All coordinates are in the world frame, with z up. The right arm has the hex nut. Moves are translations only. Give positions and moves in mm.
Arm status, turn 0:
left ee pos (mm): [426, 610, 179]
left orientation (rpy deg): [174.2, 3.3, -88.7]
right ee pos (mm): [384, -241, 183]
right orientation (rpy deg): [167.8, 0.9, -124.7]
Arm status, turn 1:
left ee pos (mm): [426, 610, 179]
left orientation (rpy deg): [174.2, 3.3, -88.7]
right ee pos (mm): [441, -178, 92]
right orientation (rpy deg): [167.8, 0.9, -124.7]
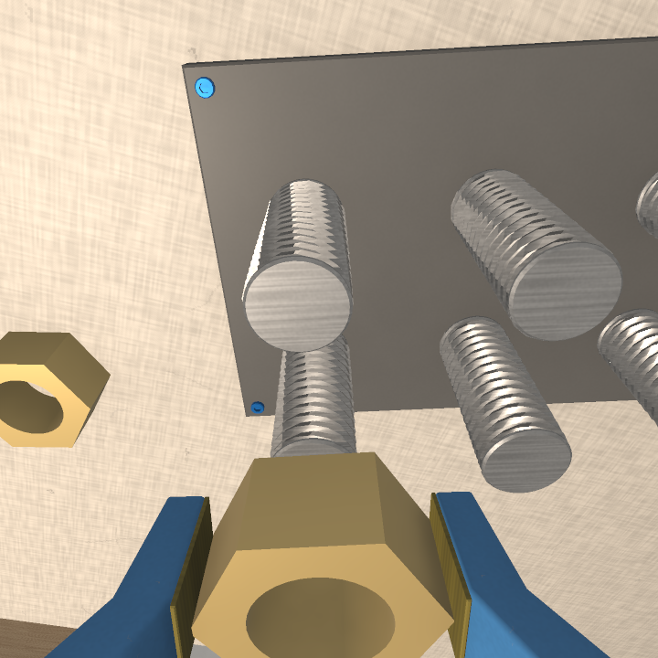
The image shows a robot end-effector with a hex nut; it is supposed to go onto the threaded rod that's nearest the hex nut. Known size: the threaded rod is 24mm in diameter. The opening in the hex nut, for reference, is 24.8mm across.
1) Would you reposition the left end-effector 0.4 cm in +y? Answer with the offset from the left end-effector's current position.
[0, 4, 0]
